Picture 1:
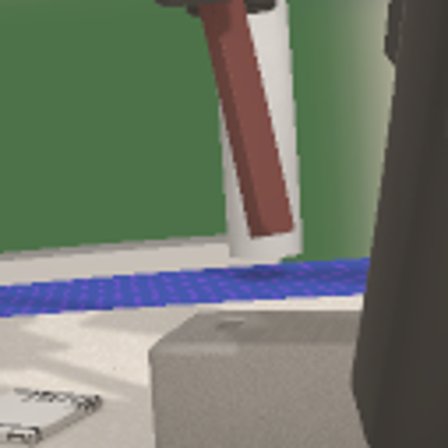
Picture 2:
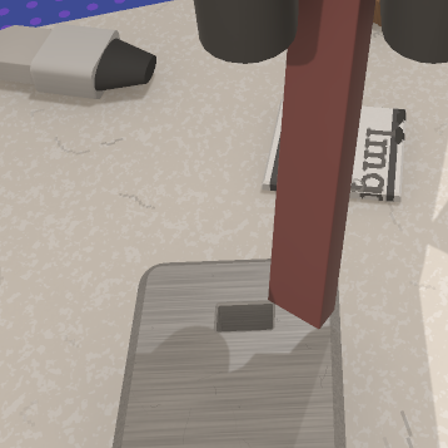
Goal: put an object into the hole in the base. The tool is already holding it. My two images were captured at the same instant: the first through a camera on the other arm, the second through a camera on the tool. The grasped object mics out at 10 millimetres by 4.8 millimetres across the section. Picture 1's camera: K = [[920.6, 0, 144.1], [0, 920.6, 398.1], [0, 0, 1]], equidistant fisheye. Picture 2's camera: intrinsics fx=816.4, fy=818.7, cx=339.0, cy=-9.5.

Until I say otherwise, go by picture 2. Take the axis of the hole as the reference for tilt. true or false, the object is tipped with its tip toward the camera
true

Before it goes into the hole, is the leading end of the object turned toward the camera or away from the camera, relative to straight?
toward

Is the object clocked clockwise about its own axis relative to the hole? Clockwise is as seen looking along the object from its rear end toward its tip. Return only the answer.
yes

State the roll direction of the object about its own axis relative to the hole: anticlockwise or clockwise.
clockwise

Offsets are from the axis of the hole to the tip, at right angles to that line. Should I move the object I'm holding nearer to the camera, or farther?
I should move it farther.

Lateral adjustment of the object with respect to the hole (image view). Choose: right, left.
Left

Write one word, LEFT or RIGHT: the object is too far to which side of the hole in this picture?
RIGHT
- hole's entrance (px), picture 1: [229, 324]
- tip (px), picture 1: [273, 235]
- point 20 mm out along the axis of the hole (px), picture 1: [223, 232]
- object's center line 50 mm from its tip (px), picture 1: [225, 21]
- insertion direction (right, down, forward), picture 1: [0.08, 0.96, 0.26]
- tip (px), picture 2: [301, 304]
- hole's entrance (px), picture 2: [244, 316]
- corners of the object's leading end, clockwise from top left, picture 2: [284, 280], [335, 309], [319, 329], [267, 299]
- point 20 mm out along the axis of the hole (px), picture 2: [236, 253]
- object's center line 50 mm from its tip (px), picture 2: [328, 42]
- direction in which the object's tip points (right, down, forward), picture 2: [-0.10, 0.87, 0.48]
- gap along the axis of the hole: 18 mm
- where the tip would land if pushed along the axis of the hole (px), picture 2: [304, 359]
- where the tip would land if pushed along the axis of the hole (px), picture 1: [277, 314]

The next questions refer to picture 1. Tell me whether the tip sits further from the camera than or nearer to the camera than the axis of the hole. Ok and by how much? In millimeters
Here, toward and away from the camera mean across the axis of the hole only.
further, 9 mm

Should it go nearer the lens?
Yes
